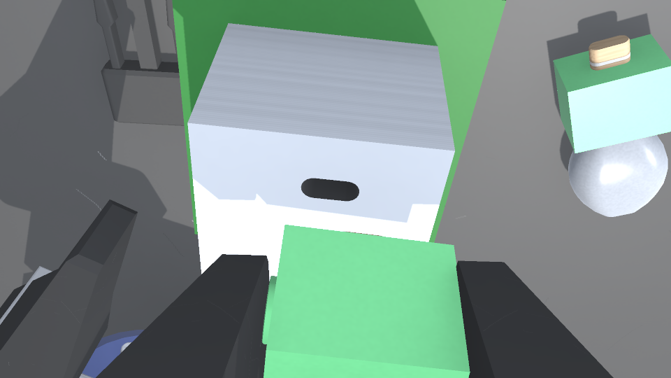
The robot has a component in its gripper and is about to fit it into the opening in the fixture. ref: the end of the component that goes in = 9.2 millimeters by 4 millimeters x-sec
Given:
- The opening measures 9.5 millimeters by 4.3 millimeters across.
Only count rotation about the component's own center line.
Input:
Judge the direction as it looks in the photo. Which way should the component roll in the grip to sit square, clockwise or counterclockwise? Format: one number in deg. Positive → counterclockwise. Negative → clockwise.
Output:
8

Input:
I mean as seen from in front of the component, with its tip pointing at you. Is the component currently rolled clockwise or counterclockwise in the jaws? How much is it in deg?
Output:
counterclockwise, 8 deg
